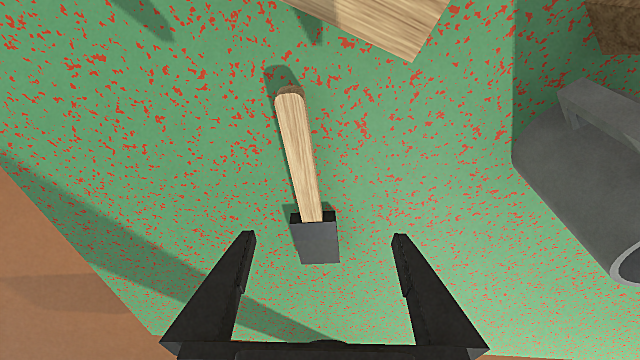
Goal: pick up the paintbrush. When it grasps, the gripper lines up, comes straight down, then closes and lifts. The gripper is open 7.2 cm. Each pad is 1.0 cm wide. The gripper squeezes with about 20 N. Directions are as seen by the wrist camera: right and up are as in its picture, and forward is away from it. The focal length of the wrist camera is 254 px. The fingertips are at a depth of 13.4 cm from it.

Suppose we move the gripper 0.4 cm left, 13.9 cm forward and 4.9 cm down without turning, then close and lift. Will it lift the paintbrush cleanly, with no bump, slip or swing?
Yes
